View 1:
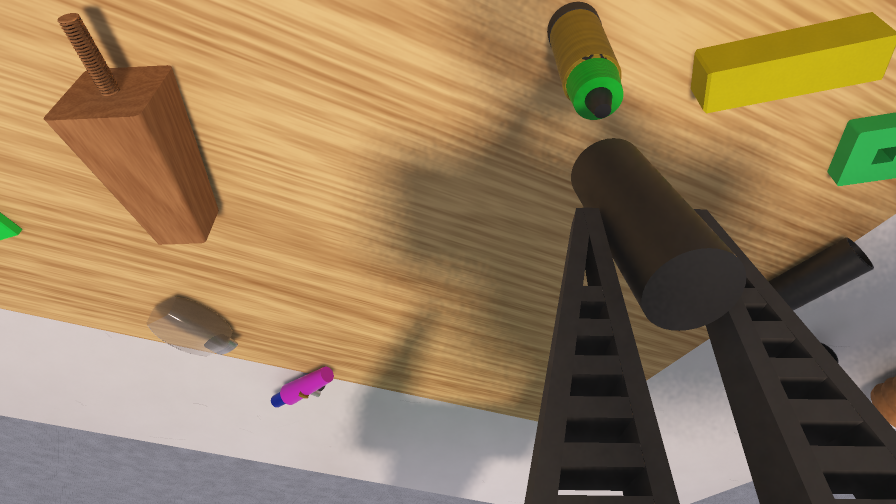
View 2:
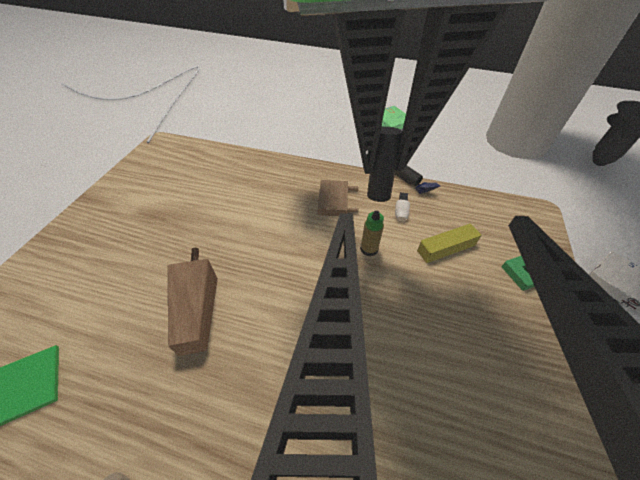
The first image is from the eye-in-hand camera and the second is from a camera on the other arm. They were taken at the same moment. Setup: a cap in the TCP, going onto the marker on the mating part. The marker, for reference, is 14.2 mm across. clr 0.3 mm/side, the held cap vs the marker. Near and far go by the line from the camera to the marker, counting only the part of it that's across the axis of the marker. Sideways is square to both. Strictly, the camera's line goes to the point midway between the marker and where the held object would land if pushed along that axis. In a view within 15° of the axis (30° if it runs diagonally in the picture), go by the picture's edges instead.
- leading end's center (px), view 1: [606, 171]
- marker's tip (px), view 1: [602, 111]
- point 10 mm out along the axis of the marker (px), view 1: [610, 134]
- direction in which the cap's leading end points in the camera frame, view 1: [-0.05, -0.55, 0.83]
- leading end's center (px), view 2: [378, 196]
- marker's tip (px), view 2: [376, 212]
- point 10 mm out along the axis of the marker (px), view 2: [378, 202]
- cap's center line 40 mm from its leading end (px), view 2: [387, 139]
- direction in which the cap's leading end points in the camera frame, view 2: [-0.02, 0.81, 0.59]
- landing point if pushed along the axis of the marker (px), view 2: [374, 215]
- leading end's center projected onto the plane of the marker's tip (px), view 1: [590, 122]
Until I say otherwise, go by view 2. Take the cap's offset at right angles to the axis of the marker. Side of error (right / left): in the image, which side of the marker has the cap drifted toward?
Left
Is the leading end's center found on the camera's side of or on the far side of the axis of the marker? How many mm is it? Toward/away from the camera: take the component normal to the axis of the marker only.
camera's side, 4.1 mm
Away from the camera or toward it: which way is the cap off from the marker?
toward
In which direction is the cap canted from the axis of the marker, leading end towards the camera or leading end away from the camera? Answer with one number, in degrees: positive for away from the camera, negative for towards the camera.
-15
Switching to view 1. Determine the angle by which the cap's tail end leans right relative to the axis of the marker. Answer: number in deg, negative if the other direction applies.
9
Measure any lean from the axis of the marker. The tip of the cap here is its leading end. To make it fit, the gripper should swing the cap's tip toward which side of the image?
Right
